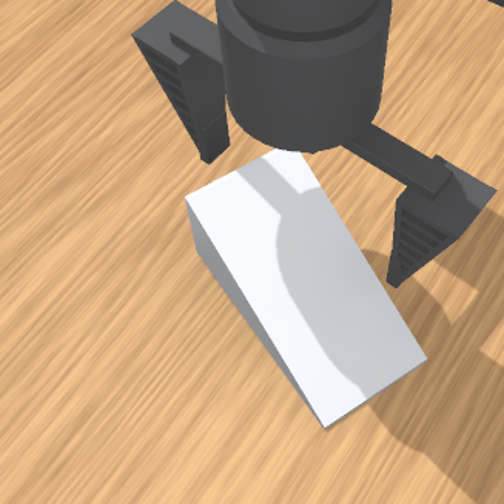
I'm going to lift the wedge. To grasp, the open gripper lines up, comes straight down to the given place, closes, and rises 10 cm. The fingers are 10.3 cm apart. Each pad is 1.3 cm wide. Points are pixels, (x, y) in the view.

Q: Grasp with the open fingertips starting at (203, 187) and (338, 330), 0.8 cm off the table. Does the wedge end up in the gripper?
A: No.
